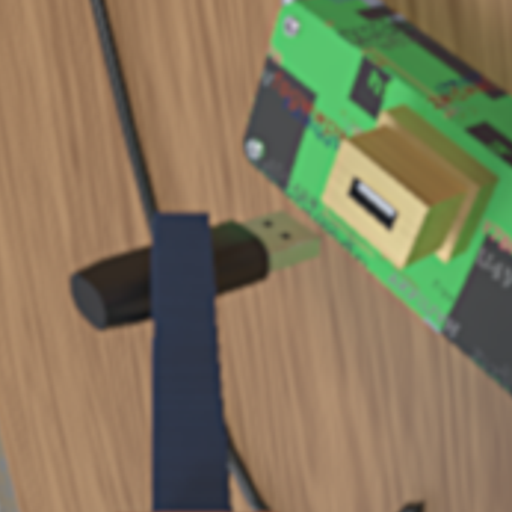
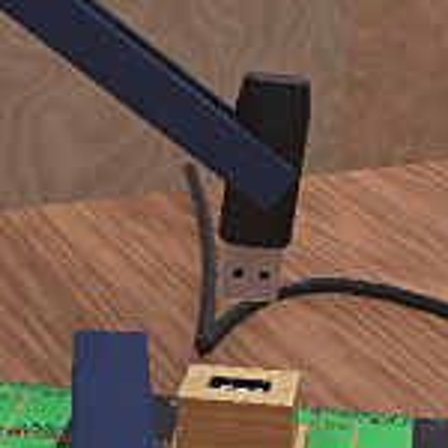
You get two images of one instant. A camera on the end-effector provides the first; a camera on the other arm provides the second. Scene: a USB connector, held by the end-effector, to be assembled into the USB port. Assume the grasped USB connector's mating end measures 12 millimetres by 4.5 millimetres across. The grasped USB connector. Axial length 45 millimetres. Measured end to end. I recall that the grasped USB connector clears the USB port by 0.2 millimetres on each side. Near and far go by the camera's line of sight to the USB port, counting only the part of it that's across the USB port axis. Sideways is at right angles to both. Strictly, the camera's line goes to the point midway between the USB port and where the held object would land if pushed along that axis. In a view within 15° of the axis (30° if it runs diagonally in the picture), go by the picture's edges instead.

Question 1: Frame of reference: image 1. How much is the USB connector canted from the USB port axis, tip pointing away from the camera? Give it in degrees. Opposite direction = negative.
-6

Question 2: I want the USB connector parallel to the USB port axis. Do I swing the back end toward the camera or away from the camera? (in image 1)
toward

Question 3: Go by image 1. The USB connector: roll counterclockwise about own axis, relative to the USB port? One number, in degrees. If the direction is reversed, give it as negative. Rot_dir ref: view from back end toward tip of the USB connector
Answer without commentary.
15

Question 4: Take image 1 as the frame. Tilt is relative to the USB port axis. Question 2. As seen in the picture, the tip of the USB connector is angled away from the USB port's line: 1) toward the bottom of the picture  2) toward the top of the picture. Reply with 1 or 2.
1

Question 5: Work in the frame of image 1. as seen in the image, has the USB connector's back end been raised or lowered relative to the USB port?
it's been raised.
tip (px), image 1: [300, 232]
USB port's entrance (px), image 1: [372, 203]
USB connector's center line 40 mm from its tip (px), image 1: [113, 293]
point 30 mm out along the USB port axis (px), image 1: [261, 249]
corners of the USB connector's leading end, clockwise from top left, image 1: [281, 208], [321, 235], [319, 256], [280, 229]
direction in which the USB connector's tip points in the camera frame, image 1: [0.81, -0.19, 0.55]
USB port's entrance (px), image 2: [239, 384]
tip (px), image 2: [245, 296]
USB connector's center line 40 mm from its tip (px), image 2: [273, 104]
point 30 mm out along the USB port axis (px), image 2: [243, 247]
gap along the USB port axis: 19.3 mm
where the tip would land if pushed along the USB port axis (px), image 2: [243, 383]
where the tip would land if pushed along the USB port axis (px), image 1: [369, 204]

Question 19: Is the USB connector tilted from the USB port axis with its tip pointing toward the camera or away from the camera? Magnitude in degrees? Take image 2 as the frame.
toward, 2°

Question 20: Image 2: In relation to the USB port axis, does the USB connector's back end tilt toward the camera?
no
